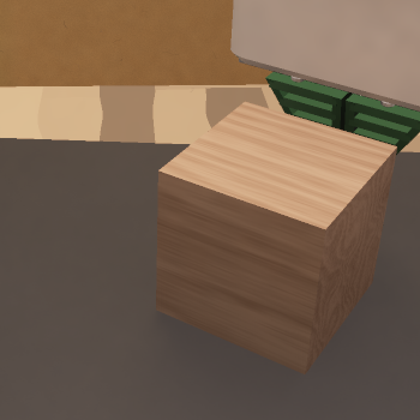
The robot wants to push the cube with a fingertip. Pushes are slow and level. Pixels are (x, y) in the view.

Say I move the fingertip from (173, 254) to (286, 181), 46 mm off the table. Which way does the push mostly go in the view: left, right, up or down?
right

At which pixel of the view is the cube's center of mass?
(273, 230)

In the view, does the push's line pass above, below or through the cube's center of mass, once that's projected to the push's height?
Through it

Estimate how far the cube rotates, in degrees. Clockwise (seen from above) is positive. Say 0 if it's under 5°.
0
